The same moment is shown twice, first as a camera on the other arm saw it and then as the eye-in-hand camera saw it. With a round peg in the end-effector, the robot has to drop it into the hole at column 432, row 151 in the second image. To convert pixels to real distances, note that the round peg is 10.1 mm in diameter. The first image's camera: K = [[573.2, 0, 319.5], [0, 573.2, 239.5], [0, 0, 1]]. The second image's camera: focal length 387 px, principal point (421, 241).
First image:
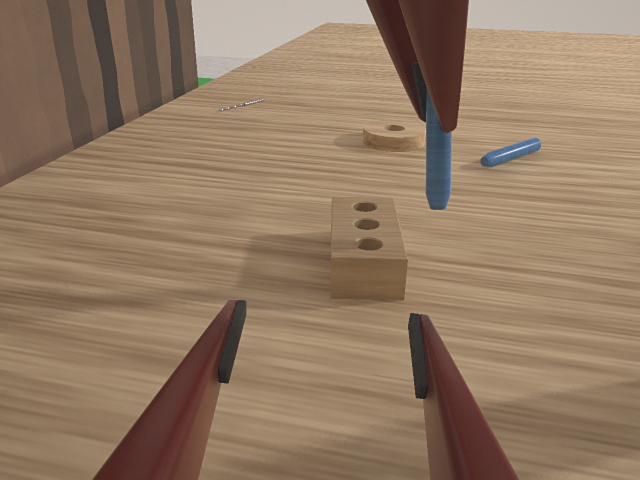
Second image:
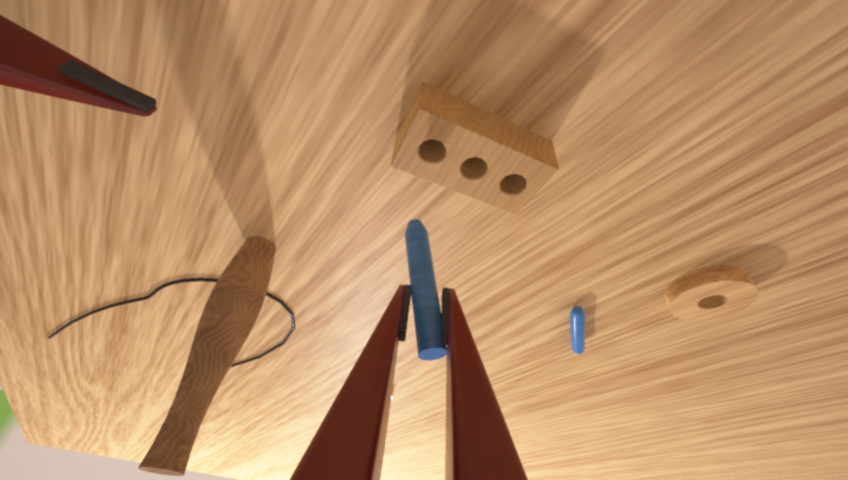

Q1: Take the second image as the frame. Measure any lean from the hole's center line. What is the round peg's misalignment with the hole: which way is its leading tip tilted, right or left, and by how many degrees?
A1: Left, 10 degrees
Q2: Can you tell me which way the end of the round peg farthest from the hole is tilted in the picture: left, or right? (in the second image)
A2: Right
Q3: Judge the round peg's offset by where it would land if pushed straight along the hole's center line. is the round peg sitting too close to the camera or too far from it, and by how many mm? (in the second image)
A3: too far from the camera, 29 mm
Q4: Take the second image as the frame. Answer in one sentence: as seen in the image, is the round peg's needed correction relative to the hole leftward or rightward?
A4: Its needed correction is rightward.
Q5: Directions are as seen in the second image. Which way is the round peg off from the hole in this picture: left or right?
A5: left
